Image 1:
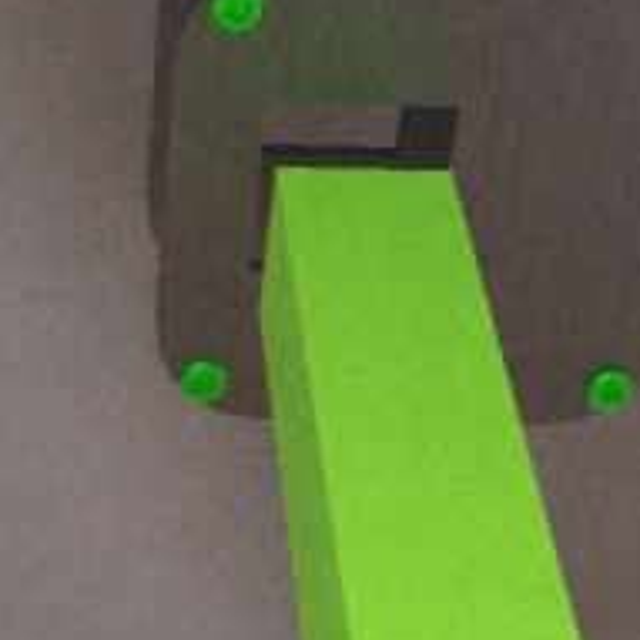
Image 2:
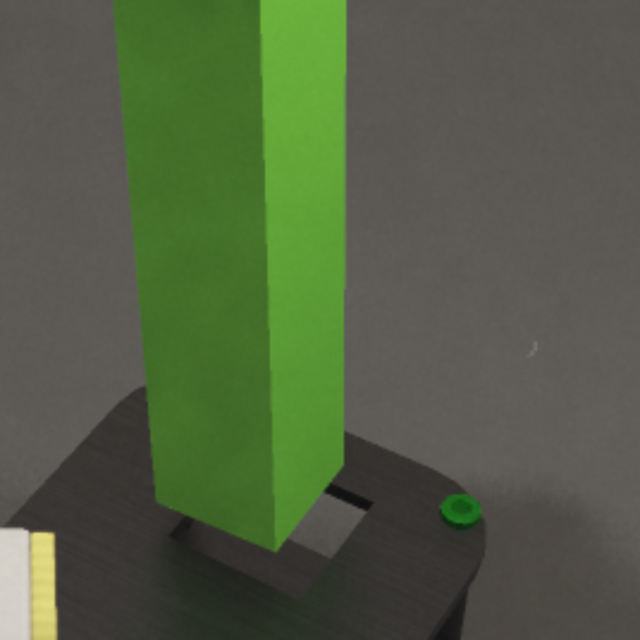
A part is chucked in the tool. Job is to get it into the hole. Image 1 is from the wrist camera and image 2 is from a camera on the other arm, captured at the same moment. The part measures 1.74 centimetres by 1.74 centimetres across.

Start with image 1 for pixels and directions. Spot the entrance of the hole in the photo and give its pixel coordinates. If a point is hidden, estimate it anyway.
(351, 191)

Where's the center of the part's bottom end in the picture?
(352, 244)

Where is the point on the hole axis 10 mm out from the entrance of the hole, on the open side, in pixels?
(362, 241)

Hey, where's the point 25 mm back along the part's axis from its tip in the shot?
(382, 395)

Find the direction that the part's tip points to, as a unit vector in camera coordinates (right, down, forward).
[-0.01, -0.71, 0.71]

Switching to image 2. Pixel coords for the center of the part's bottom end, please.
(250, 483)

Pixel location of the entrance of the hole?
(271, 519)

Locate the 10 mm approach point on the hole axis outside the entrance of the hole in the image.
(274, 465)

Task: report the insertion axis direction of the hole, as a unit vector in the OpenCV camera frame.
[0.05, 0.73, 0.68]

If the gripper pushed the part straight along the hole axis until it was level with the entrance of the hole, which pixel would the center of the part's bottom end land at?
(249, 508)

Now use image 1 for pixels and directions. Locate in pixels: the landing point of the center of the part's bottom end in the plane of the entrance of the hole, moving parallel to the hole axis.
(347, 220)

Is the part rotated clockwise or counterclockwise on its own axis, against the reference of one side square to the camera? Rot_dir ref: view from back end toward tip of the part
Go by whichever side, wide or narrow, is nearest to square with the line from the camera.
clockwise

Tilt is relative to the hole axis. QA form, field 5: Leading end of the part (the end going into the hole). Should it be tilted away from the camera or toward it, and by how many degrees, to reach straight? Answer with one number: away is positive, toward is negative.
3.3°

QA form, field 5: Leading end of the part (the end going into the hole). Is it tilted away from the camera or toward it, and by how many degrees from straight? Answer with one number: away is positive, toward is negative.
-3.3°

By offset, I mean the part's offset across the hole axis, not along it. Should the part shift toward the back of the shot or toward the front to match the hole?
Toward the front

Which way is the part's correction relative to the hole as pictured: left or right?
Right

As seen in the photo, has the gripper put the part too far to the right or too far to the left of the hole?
It has put it too far to the left.
